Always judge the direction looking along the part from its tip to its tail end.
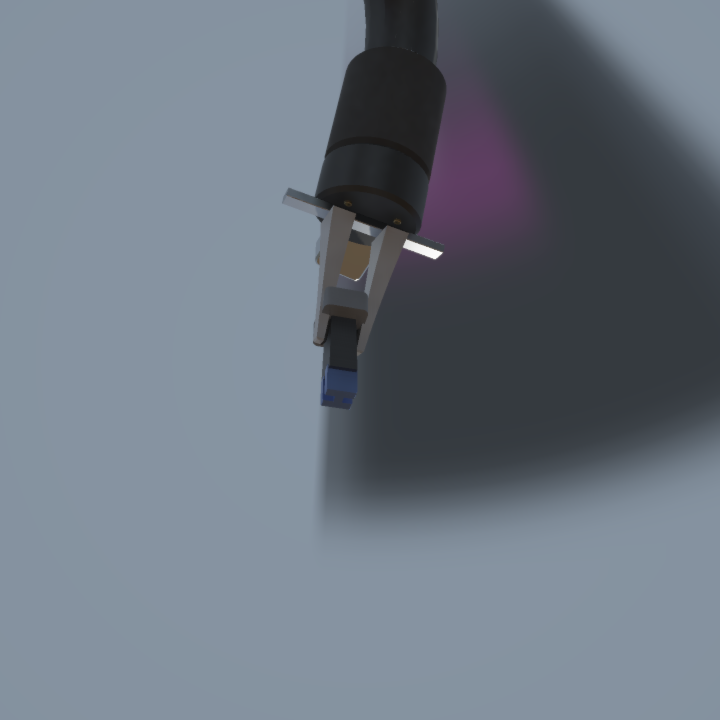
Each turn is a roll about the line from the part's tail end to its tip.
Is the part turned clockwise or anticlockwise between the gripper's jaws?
Anticlockwise
